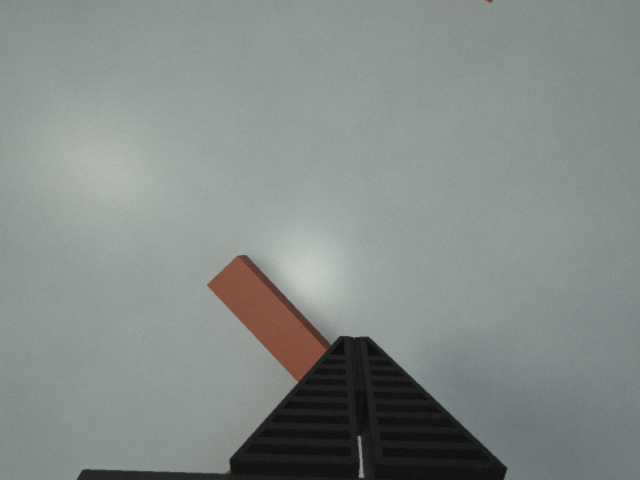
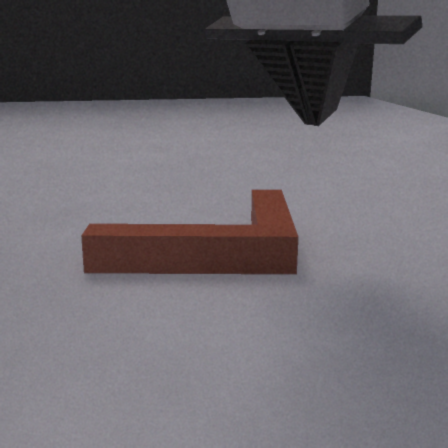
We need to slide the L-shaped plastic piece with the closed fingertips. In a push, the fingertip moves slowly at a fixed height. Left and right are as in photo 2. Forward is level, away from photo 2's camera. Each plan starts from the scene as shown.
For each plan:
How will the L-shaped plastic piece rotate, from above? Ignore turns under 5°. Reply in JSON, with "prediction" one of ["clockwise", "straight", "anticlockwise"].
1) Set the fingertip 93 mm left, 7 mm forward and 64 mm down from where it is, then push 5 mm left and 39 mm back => {"prediction": "anticlockwise"}
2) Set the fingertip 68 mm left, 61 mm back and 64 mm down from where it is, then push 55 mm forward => {"prediction": "clockwise"}
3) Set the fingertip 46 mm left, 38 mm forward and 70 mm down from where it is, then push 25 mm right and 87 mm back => {"prediction": "clockwise"}
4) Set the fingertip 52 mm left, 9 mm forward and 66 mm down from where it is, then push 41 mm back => {"prediction": "straight"}
